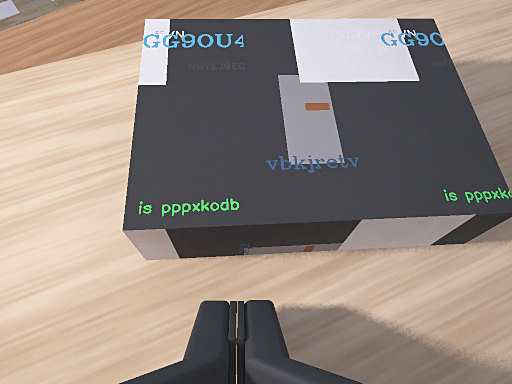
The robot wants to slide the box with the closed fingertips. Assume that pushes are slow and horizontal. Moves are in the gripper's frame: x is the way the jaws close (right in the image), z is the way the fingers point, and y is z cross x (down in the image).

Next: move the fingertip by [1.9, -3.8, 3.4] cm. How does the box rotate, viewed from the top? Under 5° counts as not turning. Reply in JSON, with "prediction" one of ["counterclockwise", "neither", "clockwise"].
{"prediction": "neither"}

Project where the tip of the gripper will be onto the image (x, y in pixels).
[285, 184]

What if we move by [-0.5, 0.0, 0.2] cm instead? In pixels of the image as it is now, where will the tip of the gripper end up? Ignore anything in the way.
[223, 318]

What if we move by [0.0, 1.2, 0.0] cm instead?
[236, 353]
